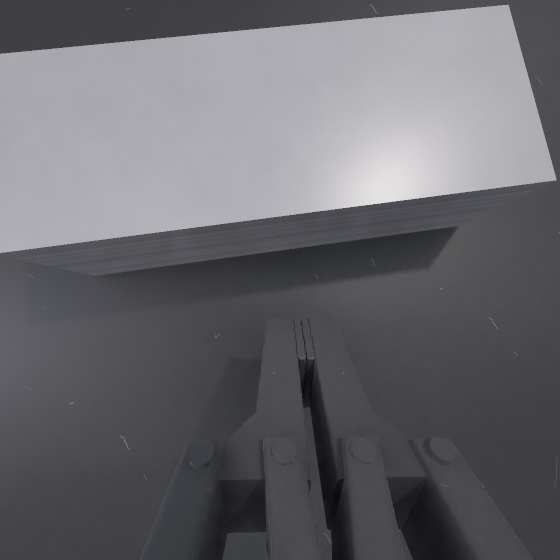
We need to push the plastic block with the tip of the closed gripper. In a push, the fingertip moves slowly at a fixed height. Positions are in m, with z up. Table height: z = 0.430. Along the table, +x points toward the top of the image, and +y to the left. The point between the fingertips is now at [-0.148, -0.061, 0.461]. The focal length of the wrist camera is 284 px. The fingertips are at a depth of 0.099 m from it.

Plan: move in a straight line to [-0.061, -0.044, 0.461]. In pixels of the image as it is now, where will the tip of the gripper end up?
[252, 111]

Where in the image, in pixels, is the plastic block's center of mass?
[273, 158]

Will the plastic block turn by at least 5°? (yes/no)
yes

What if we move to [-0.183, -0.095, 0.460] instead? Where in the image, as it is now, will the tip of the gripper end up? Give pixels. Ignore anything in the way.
[400, 447]

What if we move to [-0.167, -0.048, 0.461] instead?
[259, 400]

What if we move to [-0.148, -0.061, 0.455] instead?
[297, 341]
